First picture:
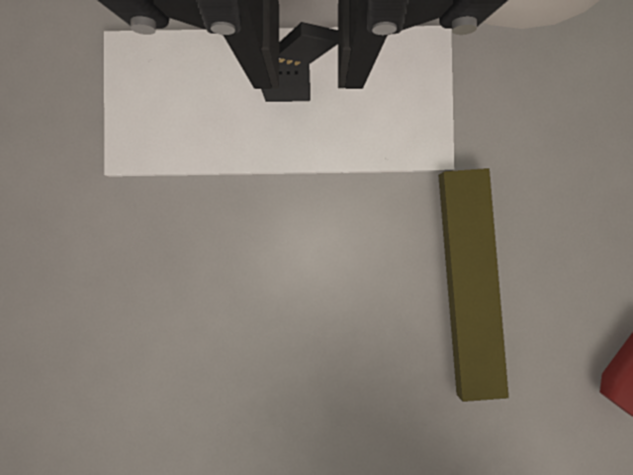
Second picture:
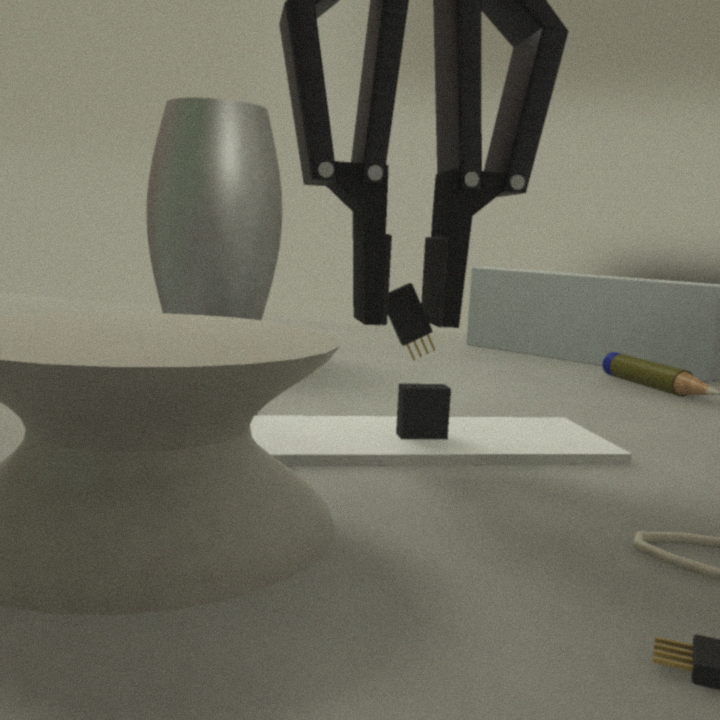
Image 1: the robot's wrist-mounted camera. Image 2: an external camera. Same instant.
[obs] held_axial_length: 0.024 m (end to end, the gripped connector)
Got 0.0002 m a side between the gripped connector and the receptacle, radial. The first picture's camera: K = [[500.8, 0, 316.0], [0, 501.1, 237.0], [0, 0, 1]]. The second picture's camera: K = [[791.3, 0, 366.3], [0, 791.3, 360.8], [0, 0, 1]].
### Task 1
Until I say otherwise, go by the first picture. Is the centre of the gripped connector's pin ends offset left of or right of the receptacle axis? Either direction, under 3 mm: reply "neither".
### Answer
neither

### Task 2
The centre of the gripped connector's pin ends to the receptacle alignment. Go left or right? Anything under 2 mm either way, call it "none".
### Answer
none

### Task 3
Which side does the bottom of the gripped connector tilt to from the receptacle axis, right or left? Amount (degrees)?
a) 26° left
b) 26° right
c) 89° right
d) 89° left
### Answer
a

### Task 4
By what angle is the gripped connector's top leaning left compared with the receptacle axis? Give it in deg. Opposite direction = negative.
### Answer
-26

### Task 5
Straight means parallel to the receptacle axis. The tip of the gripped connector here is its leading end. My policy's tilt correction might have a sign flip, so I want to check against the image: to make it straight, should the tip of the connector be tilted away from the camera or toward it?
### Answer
The tip should be tilted toward the camera.

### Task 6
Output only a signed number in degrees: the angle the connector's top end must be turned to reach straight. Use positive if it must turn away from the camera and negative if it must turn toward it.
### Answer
6

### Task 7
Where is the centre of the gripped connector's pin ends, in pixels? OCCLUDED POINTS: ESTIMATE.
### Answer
(284, 61)

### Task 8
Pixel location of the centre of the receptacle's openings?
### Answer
(284, 72)

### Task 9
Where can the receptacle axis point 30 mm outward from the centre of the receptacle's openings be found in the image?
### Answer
(276, 32)

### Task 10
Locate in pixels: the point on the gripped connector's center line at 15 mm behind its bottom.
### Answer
(305, 44)

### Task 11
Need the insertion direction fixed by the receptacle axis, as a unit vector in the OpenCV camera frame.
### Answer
[0.00, 0.02, 1.00]

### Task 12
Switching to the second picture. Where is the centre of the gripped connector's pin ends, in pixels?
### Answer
(424, 355)

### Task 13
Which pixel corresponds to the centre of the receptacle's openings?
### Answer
(424, 386)

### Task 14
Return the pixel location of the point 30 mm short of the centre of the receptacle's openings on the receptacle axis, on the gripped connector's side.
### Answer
(430, 297)

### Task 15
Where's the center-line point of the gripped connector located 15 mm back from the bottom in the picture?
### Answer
(406, 315)

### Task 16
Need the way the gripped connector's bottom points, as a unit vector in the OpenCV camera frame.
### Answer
[0.41, 0.89, 0.20]

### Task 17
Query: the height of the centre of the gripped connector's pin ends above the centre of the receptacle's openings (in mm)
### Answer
10.5

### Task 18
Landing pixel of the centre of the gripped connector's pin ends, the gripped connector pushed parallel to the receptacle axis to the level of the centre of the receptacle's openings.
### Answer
(422, 385)

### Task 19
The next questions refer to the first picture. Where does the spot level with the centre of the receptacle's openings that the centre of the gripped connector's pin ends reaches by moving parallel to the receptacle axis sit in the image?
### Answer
(286, 73)

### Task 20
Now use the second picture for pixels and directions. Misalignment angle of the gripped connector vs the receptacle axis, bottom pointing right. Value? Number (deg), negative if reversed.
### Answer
26

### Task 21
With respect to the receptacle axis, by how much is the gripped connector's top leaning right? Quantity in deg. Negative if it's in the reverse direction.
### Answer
-26
